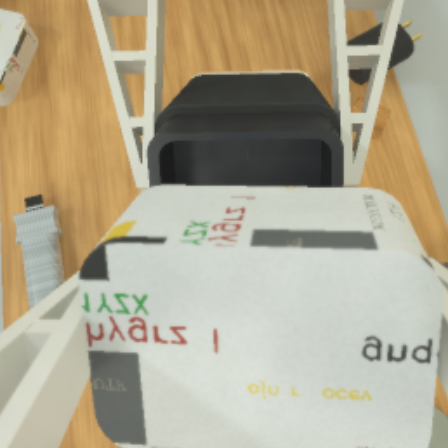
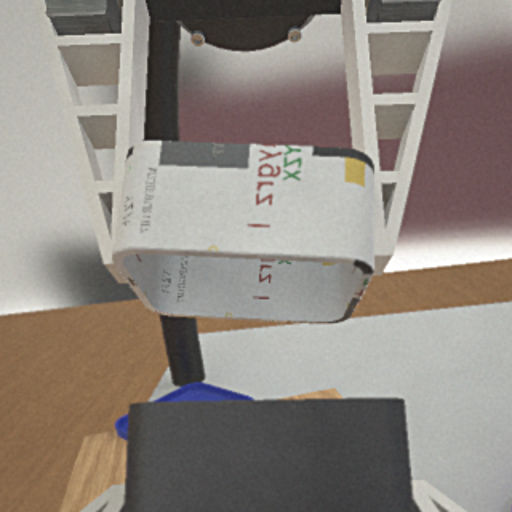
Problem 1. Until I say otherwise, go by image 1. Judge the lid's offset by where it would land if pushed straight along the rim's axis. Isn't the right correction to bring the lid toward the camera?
Yes
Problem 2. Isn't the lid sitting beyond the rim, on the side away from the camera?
Yes
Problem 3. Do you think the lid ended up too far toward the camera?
No
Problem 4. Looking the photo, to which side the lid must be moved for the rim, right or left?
Left
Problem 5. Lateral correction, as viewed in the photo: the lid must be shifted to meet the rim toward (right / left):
Left
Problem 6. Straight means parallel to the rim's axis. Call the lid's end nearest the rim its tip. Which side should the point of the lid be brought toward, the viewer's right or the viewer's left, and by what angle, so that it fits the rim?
The viewer's left, 5°
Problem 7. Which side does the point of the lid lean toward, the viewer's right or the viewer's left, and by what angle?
The viewer's right, 5°
